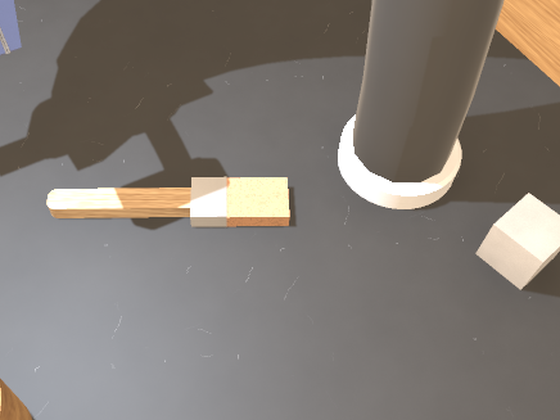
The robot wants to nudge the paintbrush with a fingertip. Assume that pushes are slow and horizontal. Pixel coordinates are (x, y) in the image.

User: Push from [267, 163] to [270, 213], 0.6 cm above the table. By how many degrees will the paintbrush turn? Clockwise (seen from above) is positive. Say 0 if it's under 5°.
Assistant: 20
